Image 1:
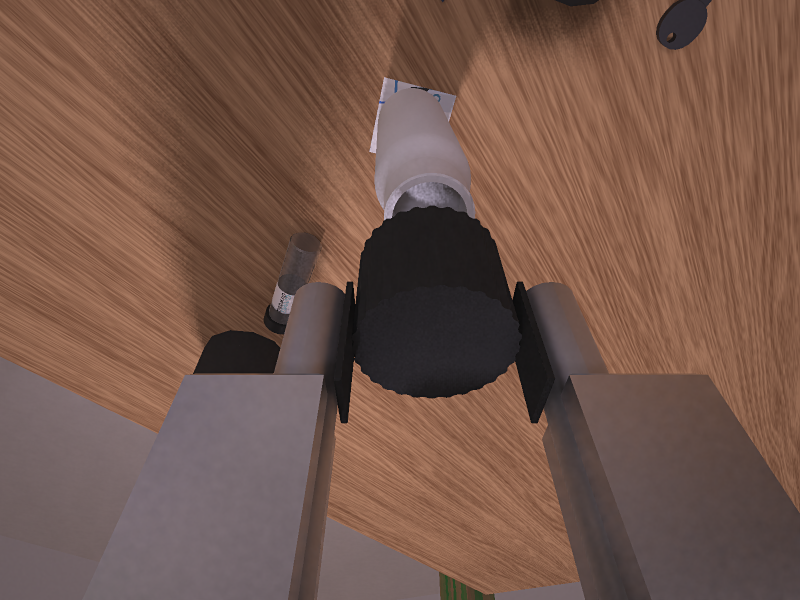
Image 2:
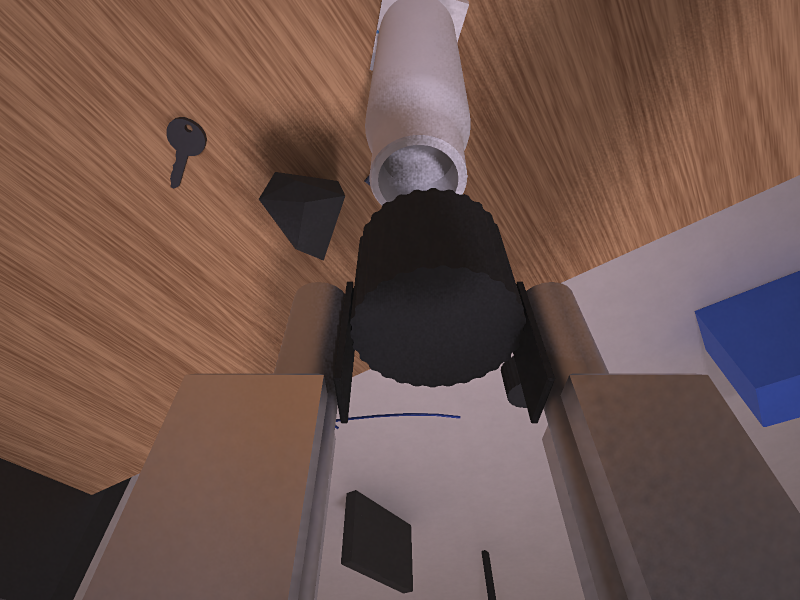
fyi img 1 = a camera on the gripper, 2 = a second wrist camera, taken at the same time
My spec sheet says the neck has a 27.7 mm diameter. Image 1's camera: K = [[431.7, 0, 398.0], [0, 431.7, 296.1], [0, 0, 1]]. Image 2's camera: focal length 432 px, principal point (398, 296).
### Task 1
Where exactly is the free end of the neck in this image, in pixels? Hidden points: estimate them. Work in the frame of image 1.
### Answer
(429, 218)

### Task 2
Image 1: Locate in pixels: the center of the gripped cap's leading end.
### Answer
(428, 266)

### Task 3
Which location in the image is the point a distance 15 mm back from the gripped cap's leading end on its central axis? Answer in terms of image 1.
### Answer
(432, 307)

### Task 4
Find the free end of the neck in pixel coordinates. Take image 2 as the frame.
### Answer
(418, 181)

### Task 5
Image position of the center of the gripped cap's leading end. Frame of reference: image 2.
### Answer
(429, 252)

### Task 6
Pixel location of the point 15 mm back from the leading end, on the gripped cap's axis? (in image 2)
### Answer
(433, 293)

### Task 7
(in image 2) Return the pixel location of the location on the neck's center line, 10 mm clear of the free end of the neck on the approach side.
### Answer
(418, 203)

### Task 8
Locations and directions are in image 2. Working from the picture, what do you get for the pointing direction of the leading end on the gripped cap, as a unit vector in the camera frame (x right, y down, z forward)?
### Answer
[0.00, -0.67, 0.74]

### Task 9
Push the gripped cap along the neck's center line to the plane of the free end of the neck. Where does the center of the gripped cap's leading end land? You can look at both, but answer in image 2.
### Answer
(427, 183)

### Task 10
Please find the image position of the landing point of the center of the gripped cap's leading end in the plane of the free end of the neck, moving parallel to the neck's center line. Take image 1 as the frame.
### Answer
(421, 217)

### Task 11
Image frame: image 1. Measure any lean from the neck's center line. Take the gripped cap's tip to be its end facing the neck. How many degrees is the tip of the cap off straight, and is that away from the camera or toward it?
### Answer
6°, toward the camera

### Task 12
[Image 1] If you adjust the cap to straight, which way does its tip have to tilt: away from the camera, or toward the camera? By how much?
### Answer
Away from the camera, 6 degrees

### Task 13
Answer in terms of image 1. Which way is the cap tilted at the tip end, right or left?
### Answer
Right

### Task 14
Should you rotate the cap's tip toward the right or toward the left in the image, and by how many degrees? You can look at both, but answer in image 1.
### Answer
Toward the left, 3°

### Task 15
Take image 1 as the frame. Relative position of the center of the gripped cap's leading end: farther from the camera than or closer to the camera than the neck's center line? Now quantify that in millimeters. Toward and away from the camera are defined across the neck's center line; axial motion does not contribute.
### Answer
1.0 mm closer

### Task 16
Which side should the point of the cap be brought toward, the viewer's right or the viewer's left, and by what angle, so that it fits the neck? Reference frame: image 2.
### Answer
The viewer's right, 2°

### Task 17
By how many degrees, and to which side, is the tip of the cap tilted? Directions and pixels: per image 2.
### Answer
2° to the left
